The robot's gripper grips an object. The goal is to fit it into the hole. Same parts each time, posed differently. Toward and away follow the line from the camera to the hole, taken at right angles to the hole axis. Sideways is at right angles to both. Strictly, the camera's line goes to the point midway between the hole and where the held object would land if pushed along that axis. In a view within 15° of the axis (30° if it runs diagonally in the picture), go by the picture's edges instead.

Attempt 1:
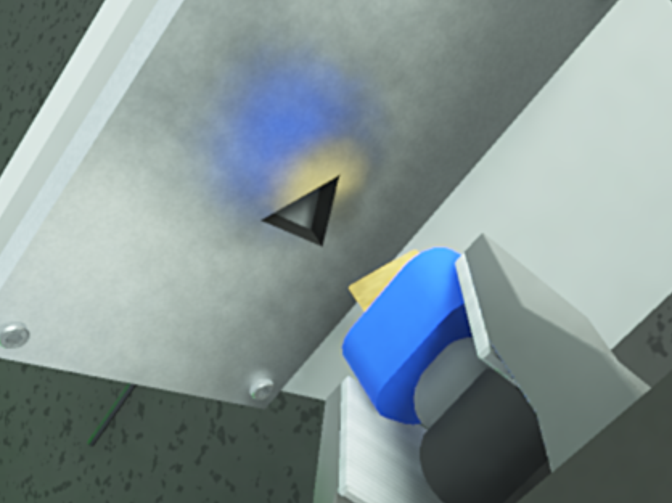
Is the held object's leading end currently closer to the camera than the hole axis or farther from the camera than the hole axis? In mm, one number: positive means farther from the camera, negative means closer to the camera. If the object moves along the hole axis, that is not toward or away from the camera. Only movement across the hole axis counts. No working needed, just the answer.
13
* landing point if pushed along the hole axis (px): (357, 241)

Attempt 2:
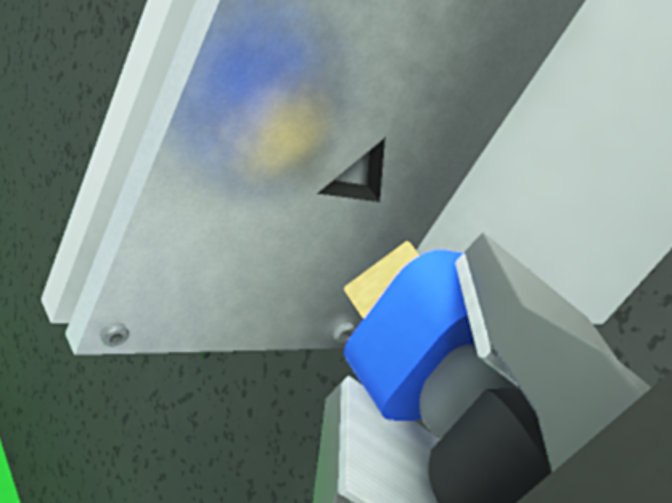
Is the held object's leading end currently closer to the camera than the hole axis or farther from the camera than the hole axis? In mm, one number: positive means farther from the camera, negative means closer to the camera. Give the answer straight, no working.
3
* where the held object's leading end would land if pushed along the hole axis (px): (337, 210)

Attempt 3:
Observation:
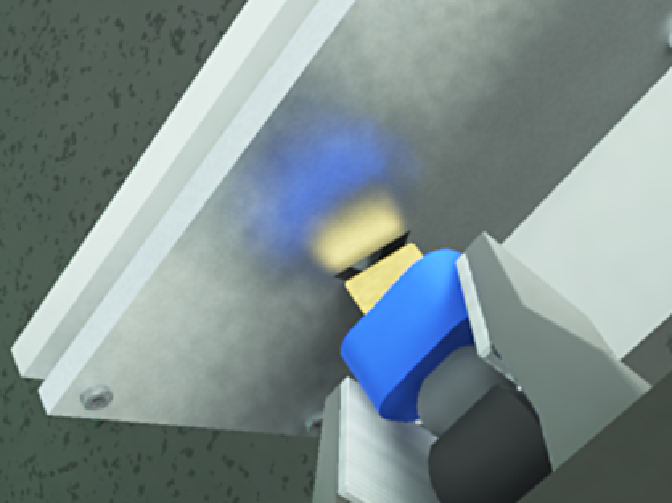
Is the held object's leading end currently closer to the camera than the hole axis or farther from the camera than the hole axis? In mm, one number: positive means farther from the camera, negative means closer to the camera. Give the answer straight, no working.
0
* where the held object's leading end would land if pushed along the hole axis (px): (377, 267)

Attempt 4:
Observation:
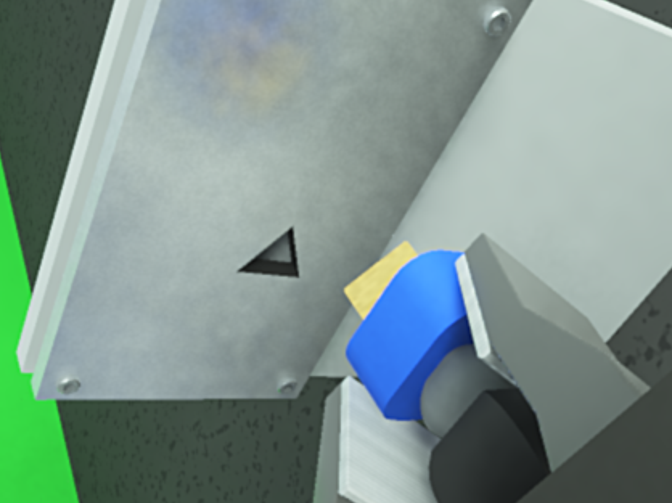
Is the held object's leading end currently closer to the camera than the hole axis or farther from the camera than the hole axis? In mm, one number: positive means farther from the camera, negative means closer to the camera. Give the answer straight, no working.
-16
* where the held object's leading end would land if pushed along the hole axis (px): (318, 168)

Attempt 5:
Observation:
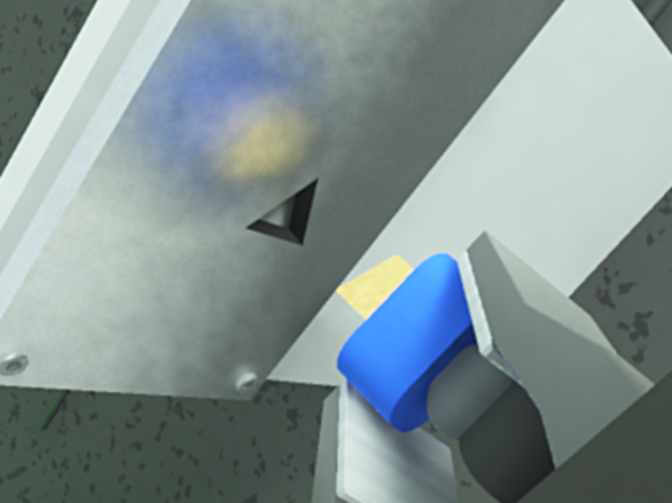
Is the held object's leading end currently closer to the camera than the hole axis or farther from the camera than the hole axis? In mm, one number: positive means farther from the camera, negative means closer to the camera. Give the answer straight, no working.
5
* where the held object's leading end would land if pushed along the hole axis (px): (311, 223)

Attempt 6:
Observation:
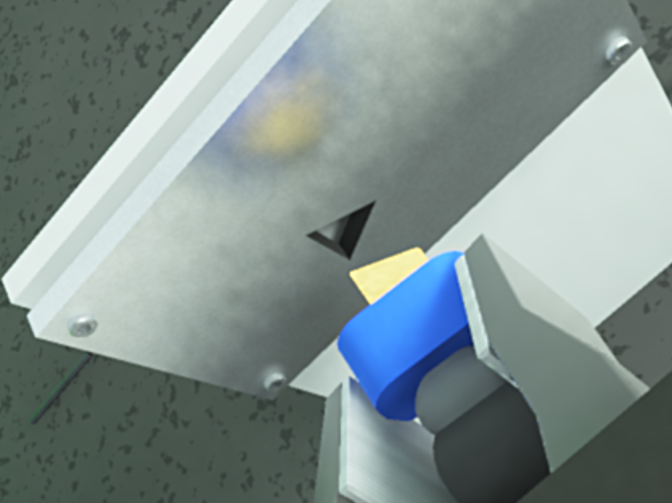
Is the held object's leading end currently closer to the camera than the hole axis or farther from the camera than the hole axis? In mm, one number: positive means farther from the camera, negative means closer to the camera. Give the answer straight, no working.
-9
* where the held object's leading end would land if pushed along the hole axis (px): (331, 203)

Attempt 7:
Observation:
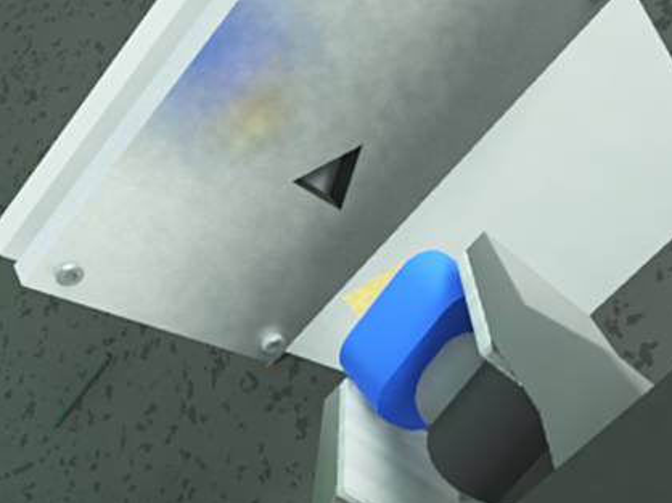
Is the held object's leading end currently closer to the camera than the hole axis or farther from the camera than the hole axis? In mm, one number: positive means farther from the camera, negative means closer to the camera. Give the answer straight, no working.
2
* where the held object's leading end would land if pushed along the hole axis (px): (312, 202)

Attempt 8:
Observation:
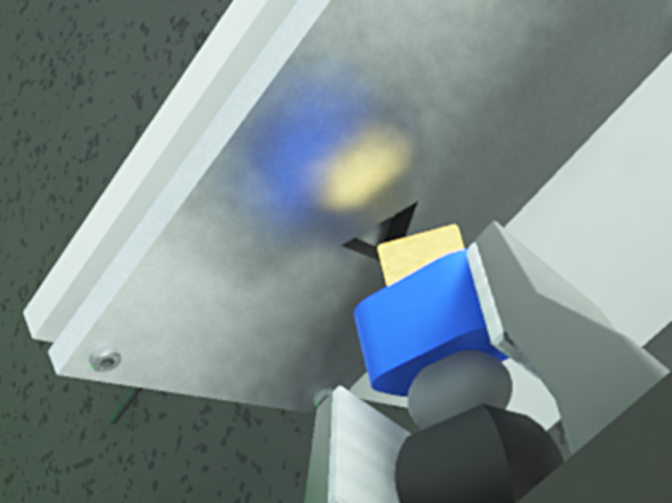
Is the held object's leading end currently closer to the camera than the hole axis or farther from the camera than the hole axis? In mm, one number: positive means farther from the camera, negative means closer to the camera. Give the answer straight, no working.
-2
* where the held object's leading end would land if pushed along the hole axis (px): (400, 219)
